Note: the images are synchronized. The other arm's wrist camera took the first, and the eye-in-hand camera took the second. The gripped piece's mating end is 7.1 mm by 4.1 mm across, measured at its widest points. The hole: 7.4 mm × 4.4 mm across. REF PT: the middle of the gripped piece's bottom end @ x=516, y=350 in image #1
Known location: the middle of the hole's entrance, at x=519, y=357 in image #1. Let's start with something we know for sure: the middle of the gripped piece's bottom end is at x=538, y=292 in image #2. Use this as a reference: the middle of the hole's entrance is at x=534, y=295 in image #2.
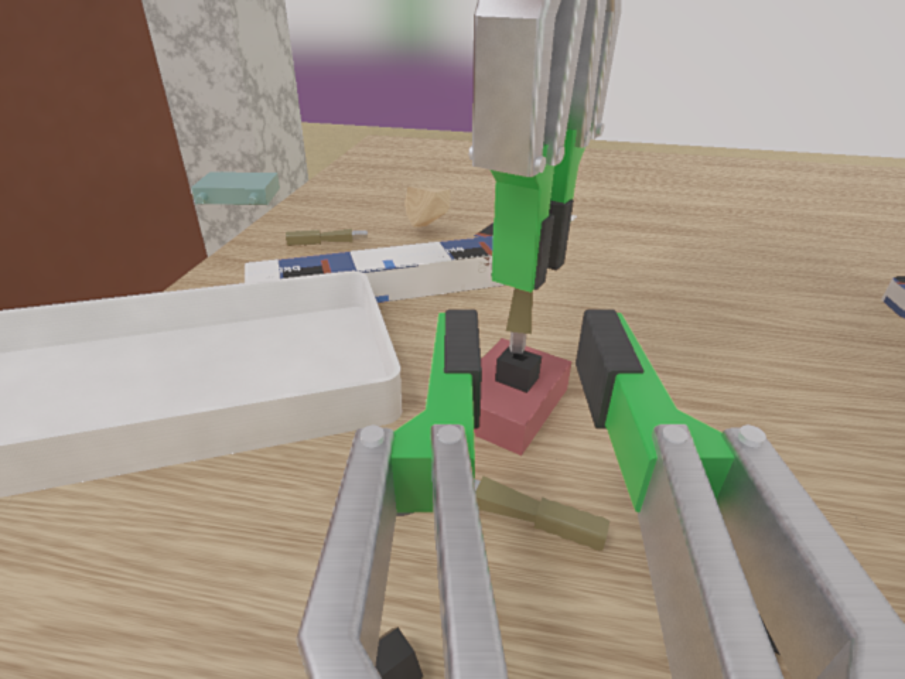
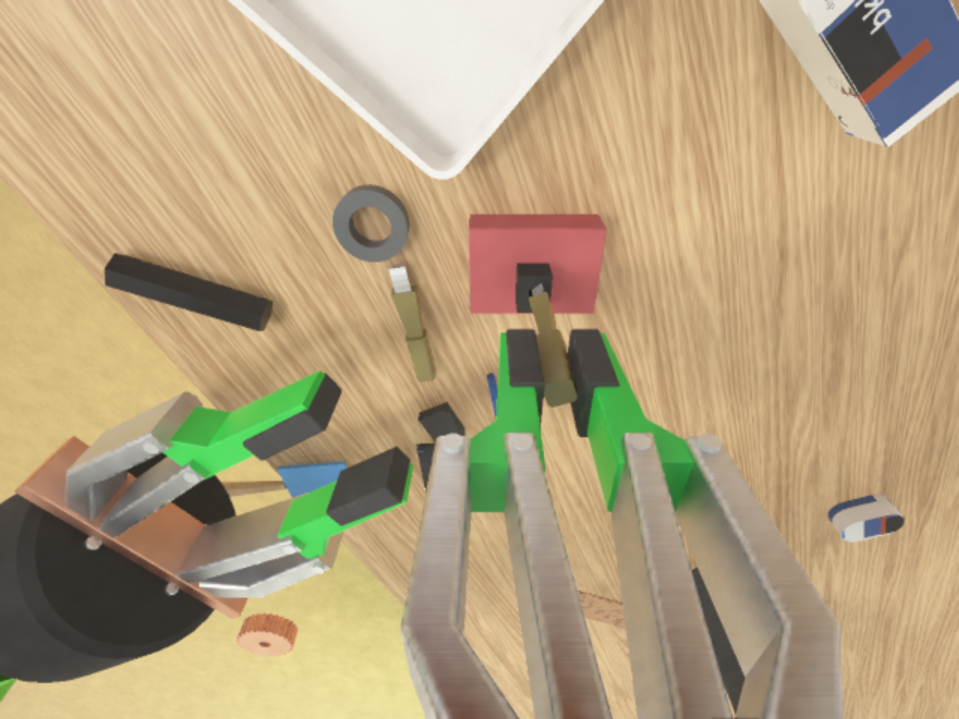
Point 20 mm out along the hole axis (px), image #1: x=523, y=318
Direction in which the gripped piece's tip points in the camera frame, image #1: [-0.02, 0.83, 0.56]
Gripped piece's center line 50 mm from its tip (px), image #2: x=555, y=372
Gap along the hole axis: 2.0 mm
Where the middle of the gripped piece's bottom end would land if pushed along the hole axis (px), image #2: x=538, y=290
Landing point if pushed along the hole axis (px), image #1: x=516, y=354

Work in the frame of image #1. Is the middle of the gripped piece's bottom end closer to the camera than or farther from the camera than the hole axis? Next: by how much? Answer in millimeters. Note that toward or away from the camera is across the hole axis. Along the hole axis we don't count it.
Farther, 2.0 mm

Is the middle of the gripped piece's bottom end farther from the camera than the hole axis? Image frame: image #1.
Yes

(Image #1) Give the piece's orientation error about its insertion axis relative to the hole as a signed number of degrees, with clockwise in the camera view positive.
-21°

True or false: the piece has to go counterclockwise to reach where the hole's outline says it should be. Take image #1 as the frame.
False.
